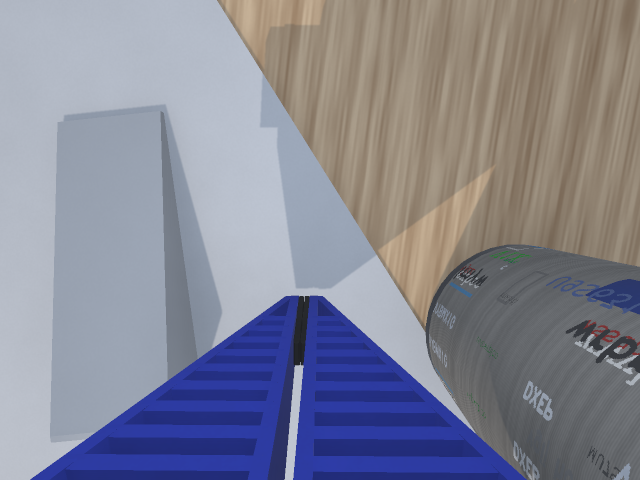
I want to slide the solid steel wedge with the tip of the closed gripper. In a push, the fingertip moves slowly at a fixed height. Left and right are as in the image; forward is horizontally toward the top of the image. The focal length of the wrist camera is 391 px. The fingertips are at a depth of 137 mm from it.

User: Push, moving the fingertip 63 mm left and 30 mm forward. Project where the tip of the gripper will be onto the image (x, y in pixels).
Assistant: [121, 219]

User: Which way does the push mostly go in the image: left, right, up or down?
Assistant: left

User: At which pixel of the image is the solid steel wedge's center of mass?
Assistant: [125, 302]

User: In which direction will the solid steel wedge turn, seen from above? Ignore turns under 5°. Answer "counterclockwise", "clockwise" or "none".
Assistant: counterclockwise
